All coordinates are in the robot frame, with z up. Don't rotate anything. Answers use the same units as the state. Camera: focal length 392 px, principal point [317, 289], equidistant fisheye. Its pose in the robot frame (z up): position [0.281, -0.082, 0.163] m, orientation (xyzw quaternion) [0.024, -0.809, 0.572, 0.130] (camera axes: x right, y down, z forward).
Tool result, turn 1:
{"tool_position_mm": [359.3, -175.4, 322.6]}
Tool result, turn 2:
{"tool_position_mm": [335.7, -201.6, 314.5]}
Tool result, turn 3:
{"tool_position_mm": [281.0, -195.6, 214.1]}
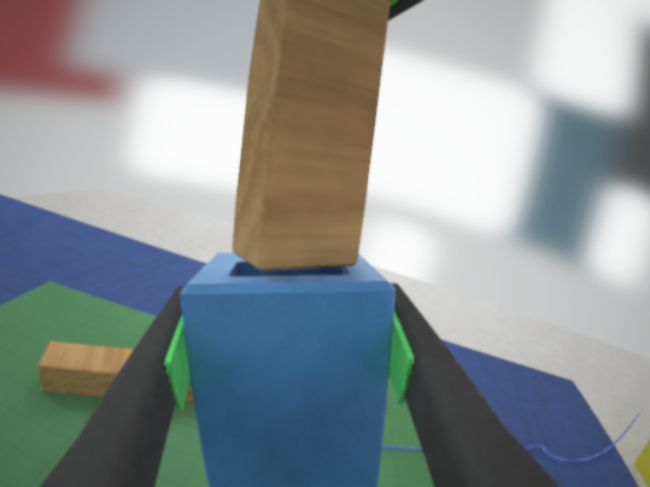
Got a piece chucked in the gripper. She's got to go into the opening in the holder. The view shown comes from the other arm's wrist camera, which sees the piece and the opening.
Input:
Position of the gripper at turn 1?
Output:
[359.3, -175.4, 322.6]
